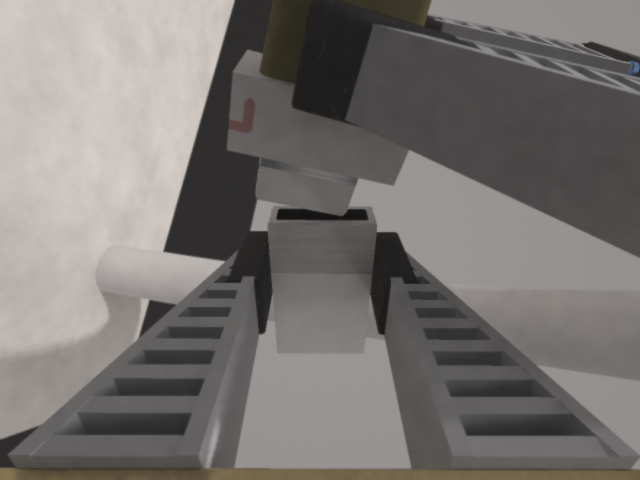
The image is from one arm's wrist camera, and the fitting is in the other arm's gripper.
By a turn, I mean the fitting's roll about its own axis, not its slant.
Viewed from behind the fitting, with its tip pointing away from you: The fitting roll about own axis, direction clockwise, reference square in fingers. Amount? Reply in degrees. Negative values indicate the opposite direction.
-6

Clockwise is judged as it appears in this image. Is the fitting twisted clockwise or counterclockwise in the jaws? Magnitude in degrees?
6° counterclockwise

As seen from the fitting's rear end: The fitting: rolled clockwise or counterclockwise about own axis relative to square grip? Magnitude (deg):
6° counterclockwise

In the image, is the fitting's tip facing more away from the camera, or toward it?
away
